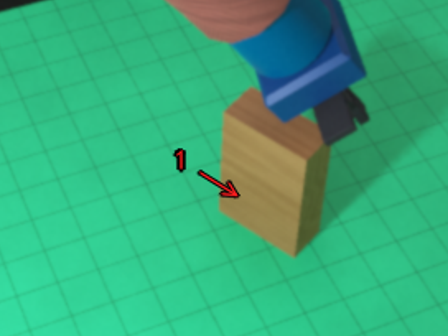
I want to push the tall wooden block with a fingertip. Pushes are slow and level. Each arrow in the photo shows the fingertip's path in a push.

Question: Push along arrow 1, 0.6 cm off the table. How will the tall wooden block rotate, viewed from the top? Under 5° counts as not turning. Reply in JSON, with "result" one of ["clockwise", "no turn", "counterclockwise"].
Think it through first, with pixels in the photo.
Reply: The push goes from (200, 172) to (236, 195).
In the photo, it goes mostly right.
The center of mass is at (273, 173). Projected to the push's height, it's at (269, 215).
The push's line passes through the center of mass.
Pushing right, through the center of mass, slides it with almost no turn.
Answer: {"result": "no turn"}
